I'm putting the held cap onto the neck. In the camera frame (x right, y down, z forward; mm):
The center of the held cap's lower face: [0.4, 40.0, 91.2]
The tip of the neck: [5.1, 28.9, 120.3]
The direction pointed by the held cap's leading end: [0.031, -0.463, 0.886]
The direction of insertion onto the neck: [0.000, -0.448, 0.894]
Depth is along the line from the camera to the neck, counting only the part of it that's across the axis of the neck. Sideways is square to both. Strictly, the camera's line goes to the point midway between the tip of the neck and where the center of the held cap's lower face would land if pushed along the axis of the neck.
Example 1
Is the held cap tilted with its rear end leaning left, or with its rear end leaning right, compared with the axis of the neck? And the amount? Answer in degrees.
left, 1.8 degrees
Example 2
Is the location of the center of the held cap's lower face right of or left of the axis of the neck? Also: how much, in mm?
left, 4.6 mm
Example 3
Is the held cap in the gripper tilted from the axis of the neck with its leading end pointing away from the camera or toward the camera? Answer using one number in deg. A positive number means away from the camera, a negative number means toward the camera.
-0.9
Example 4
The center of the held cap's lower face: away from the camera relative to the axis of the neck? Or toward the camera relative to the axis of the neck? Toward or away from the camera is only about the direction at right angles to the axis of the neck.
toward
